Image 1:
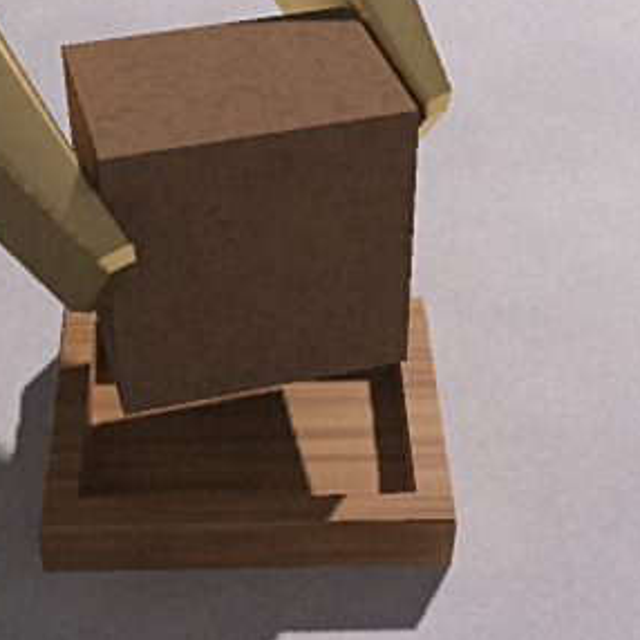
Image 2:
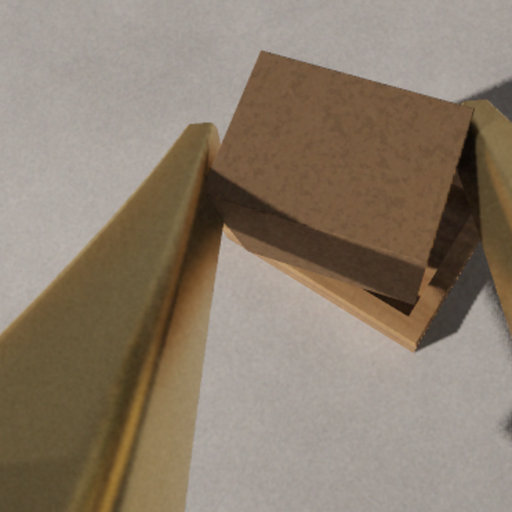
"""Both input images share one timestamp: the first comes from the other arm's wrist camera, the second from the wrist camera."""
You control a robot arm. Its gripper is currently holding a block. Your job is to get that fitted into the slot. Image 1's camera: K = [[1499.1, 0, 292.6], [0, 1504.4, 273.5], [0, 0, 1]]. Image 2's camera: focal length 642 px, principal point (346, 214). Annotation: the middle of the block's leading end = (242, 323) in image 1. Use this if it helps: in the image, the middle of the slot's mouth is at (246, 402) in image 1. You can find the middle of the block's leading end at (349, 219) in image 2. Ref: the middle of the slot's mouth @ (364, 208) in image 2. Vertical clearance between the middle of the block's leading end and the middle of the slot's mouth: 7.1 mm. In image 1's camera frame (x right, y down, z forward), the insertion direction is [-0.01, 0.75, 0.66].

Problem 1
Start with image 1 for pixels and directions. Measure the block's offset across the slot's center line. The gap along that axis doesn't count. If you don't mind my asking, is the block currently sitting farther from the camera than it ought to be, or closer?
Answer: farther
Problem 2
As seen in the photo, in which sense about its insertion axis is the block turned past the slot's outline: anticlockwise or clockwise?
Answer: anticlockwise
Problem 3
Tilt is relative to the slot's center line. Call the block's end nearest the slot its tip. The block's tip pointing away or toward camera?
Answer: toward
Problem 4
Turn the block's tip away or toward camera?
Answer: away
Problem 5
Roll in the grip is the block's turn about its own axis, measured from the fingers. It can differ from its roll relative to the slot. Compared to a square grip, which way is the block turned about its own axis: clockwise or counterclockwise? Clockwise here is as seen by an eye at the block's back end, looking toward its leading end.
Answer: Clockwise
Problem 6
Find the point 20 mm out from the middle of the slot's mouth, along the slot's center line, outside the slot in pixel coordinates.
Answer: (245, 270)
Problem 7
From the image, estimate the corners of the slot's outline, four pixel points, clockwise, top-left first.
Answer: (94, 320), (395, 316), (416, 493), (77, 498)
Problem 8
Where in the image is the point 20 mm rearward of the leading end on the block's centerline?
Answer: (237, 178)
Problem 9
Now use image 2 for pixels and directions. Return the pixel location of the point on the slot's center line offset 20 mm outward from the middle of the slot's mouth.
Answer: (363, 164)
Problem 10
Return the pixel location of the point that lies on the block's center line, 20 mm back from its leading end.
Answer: (343, 181)
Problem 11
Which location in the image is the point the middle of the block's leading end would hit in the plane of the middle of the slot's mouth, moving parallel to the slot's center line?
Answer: (350, 232)
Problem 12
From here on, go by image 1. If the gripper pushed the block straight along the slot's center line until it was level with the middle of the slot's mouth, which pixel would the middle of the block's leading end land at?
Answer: (242, 367)
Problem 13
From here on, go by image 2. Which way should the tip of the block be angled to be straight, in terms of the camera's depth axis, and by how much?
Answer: Toward the camera, 4°
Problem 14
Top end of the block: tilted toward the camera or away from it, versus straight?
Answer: Toward
